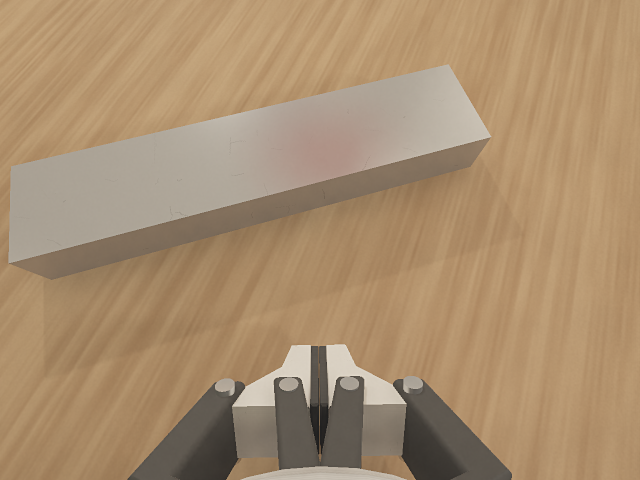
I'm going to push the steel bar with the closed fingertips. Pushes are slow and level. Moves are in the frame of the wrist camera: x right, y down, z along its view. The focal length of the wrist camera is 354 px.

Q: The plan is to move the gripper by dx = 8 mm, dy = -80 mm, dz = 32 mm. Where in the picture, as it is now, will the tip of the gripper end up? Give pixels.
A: (340, 133)

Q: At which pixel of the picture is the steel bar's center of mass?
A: (260, 166)

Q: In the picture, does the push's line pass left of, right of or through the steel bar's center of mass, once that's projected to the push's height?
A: Right of it

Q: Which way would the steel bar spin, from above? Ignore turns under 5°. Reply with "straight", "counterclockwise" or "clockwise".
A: counterclockwise

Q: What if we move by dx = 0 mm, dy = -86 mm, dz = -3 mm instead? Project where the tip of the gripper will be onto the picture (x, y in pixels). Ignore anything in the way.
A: (318, 76)
